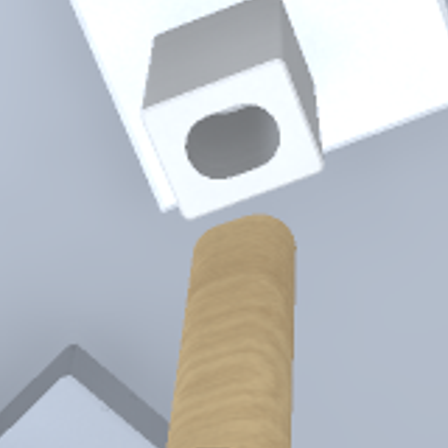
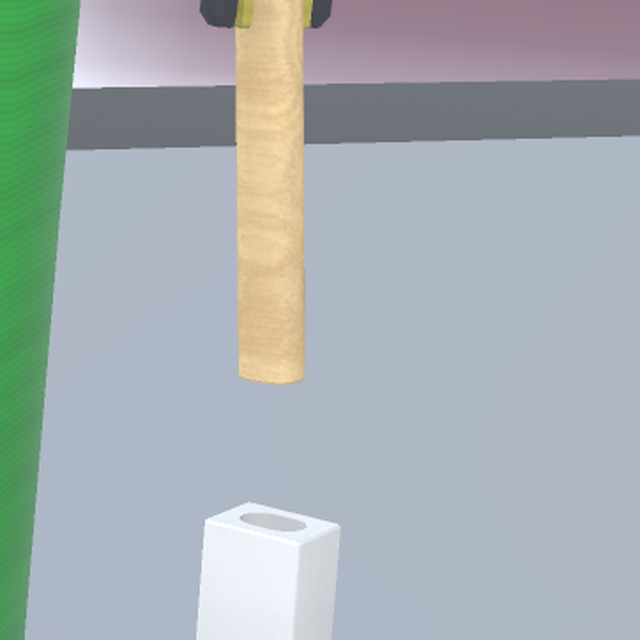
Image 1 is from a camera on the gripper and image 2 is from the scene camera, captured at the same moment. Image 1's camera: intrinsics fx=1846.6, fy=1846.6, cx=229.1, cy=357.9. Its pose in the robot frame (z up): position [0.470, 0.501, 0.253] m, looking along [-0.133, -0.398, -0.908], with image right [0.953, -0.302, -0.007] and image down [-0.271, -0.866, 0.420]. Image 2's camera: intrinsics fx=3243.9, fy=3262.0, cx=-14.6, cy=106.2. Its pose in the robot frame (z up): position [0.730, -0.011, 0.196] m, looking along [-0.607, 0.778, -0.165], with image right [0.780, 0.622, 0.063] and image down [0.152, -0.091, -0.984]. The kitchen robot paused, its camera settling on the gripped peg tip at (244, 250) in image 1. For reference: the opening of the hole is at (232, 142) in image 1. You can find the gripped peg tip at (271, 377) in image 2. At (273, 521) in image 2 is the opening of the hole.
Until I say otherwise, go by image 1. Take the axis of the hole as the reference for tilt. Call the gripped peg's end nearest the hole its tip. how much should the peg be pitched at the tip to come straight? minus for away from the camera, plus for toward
-4.5°

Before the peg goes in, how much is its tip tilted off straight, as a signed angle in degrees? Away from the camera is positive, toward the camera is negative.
-4.5°

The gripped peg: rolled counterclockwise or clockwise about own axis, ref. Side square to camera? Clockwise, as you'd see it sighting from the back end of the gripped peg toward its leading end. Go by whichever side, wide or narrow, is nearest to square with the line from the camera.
counterclockwise

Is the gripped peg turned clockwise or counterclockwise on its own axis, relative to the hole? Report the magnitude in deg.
0.3° clockwise

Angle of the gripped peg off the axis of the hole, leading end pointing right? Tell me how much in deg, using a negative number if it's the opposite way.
2.0

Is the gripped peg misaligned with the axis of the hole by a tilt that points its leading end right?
yes

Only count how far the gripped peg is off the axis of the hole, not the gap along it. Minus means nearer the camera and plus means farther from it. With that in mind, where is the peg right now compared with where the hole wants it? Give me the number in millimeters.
+3.9 mm

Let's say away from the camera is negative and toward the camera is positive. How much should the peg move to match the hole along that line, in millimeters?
+3.9 mm
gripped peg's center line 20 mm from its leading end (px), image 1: (237, 339)
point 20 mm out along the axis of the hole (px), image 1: (231, 199)
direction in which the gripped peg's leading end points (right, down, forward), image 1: [0.04, -0.49, 0.87]
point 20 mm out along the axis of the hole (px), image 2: (282, 405)
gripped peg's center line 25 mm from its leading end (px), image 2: (270, 229)
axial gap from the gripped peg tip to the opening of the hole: 25.4 mm
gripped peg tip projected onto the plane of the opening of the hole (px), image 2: (260, 526)
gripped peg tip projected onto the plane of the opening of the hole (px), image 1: (244, 173)

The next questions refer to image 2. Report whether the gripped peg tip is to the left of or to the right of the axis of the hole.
left
